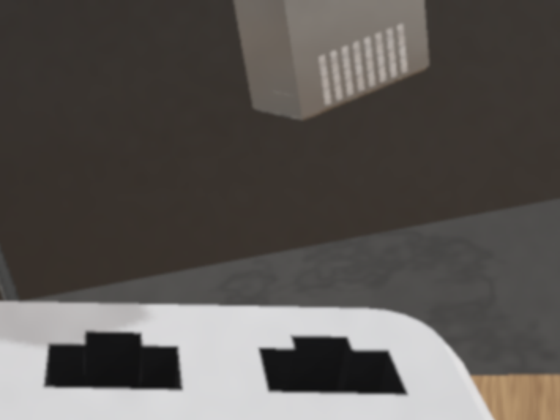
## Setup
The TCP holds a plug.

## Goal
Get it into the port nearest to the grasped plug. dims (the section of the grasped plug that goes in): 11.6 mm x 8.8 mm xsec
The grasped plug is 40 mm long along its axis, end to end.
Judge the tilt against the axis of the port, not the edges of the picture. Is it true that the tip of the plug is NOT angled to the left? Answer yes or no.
yes
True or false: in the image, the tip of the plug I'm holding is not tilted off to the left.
True
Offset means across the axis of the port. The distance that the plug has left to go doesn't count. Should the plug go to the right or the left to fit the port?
It should go to the right.
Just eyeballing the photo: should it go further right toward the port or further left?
It should go further right.
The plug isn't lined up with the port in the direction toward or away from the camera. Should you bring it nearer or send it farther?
Nearer
